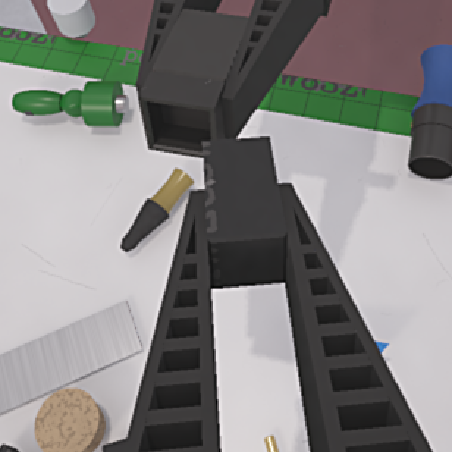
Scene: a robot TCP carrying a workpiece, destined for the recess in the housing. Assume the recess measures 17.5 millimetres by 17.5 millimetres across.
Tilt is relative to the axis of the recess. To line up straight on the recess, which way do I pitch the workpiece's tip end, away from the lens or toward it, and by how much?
Toward the lens, 13°
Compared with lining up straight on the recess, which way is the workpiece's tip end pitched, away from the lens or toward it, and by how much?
Away from the lens, 13°
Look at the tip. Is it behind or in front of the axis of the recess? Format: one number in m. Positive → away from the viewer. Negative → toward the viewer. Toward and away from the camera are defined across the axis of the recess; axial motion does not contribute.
-0.0127
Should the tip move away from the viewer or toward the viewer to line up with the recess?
Away
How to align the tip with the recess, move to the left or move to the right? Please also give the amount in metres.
Left, 0.0172 m
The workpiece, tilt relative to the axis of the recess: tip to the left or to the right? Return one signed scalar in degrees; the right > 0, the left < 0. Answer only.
-16
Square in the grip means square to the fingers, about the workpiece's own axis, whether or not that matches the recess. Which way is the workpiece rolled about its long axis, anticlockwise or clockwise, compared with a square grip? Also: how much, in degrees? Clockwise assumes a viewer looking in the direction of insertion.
0°
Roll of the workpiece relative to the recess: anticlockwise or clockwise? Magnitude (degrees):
0°
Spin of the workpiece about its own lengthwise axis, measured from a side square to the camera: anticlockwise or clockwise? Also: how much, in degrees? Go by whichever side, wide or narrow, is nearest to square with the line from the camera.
Clockwise, 3°
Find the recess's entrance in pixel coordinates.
[179, 129]
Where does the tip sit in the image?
[236, 162]
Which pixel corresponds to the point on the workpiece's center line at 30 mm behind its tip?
[247, 254]
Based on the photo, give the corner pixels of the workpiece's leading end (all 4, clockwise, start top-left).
[204, 141], [266, 136], [267, 181], [208, 186]
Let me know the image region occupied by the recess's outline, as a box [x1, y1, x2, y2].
[145, 102, 211, 155]
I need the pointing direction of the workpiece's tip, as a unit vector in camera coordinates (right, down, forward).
[-0.10, -0.61, 0.79]
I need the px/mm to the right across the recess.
3.6
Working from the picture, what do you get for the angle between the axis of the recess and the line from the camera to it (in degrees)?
51°
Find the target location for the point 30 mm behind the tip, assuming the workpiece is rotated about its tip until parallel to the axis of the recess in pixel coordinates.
[203, 262]
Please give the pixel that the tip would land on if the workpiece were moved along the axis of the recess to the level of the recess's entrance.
[249, 124]
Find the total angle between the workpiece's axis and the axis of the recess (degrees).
20°
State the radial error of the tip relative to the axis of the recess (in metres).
0.0214 m
